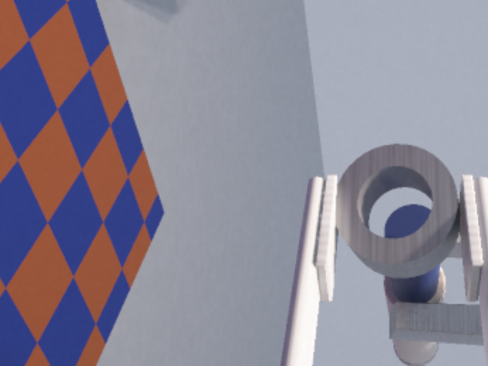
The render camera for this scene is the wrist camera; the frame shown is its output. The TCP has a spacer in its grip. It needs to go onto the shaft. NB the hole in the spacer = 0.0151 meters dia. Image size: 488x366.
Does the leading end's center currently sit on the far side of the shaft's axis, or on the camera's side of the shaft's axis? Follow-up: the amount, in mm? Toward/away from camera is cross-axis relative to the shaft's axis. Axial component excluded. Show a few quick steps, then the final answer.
Leading end at (403, 220), shaft at (413, 231)
Gap along the axis ≈ 7.9 mm
Pushed straight on, it lands at (403, 233)
Its miss has a component of 1.1 px towards the camera
Scale that way ≈ 4.19 px/mm
Offset = 1.1 / 4.19 = 0.3 mm
Final answer: Camera's side, 0.3 mm

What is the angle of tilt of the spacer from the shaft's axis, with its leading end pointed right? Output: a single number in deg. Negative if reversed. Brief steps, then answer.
Leading end at (403, 220)
10 mm back along its center line: (396, 206)
If it were straight, that would be at (402, 202)
The difference has a component of 5.5 px left
At about 4.92 px/mm, that's 5.5 / 4.92 = 1.1 mm
Its rear end leans asin(1.1 / 10) = 6° that way, so its leading end points right
Final answer: 6
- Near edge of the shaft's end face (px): (414, 260)
